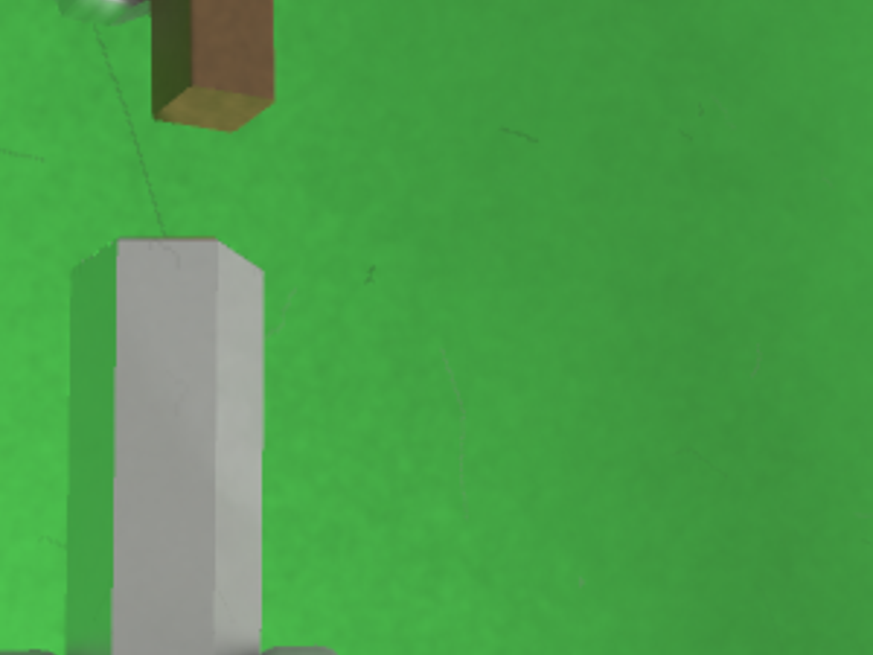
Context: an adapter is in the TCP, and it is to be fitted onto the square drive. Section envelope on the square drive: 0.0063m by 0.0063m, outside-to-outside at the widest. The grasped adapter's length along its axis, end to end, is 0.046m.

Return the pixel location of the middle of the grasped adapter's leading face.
[167, 266]
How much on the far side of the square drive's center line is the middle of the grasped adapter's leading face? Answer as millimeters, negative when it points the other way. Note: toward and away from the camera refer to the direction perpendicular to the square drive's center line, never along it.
0.7
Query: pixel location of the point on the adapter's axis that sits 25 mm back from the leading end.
[163, 635]
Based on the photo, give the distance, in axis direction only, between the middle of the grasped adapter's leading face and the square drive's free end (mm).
10.2 mm
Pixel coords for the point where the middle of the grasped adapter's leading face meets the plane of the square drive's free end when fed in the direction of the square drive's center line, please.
[165, 114]
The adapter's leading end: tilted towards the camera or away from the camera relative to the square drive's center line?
Away
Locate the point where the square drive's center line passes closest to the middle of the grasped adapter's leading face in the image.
[215, 262]
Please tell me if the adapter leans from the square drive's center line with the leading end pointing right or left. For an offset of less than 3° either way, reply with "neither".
neither
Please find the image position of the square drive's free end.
[213, 109]
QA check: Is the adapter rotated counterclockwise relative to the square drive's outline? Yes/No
Yes
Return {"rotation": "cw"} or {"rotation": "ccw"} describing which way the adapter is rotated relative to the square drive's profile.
{"rotation": "ccw"}
